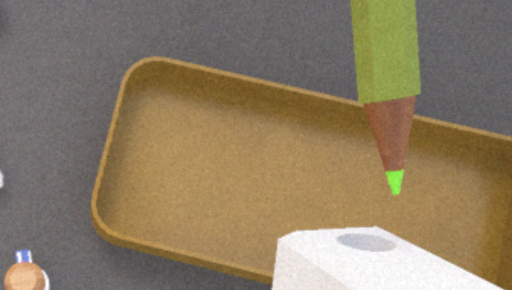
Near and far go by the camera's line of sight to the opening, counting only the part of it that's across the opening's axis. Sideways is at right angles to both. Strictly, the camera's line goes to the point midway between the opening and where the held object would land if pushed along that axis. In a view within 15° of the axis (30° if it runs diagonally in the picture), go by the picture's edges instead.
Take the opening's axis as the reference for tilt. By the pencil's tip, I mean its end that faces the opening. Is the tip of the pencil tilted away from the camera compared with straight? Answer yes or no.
no

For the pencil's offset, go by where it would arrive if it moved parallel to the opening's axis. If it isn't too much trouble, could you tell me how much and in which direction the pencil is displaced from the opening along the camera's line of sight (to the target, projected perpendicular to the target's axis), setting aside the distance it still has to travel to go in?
2 mm toward the camera

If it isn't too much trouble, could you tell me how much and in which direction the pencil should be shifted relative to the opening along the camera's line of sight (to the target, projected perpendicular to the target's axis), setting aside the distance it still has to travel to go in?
2 mm away from the camera

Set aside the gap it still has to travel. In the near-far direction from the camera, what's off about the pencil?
It's too near the camera.

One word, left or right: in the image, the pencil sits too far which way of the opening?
right

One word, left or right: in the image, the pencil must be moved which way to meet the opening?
left

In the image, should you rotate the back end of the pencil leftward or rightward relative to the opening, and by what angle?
Rightward, 13°
